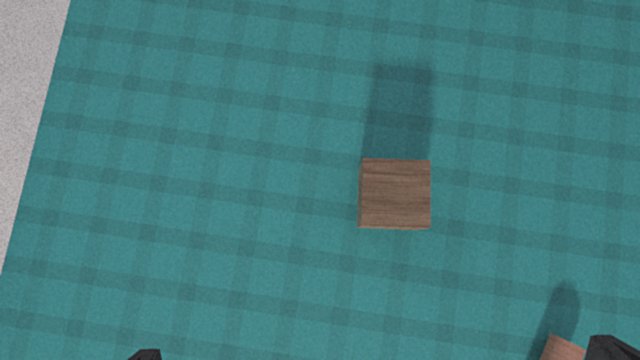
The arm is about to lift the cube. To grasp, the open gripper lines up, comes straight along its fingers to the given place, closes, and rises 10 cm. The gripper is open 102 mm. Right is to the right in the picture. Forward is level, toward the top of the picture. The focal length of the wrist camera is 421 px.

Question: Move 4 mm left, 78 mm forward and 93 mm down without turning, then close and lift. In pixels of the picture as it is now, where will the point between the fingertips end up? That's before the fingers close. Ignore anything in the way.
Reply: [341, 137]

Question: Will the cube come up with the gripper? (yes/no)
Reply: no
